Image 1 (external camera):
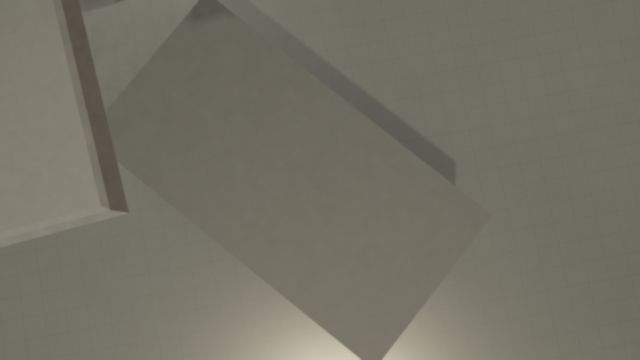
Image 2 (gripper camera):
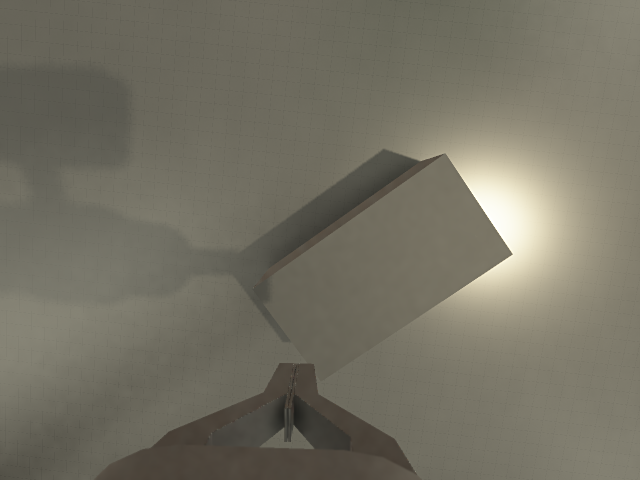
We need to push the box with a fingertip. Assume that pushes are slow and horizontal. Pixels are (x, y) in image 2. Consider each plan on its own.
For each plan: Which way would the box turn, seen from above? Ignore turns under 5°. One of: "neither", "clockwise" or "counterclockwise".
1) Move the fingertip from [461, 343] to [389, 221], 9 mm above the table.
counterclockwise
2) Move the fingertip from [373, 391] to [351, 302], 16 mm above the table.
clockwise
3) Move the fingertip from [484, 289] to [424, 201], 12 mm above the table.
counterclockwise
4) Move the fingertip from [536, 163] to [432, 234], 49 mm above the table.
neither
